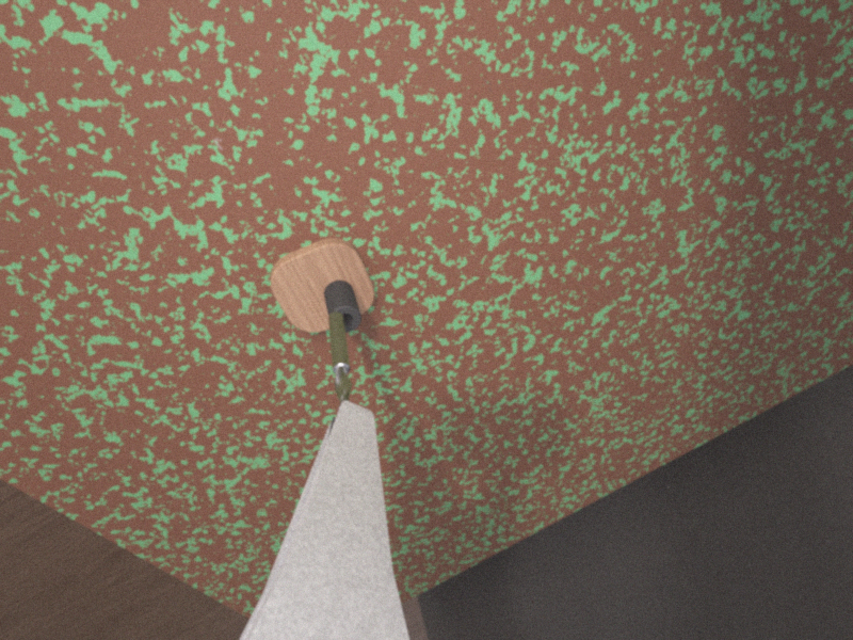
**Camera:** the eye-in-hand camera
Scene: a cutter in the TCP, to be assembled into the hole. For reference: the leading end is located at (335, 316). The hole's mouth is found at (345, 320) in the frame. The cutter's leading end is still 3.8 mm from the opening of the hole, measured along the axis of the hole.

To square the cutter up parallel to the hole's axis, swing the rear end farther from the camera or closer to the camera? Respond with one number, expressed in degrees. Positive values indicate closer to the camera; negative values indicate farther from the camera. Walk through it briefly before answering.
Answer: Leading end at (335, 316)
30 mm back along its center line: (342, 379)
If it were straight, that would be at (347, 370)
The difference has a component of 8.5 px farther from the camera
At about 2.51 px/mm, that's 8.5 / 2.51 = 3.4 mm
Its rear end leans asin(3.4 / 30) = 7° that way, so its leading end points closer to the camera
Answer: 7

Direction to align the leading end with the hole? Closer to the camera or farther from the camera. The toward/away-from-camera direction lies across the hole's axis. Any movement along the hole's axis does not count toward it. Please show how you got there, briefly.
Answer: Leading end at (335, 316), hole at (345, 320)
Gap along the axis ≈ 3.8 mm
Pushed straight in, it lands at (334, 311)
Its miss has a component of 11.5 px closer to the camera
Scale that way ≈ 2.33 px/mm
Offset = 11.5 / 2.33 = 4.9 mm
Answer: farther

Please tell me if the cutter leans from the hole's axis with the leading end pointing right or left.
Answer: right
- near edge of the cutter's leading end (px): (334, 312)
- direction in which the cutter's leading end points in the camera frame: [-0.20, -0.65, 0.73]
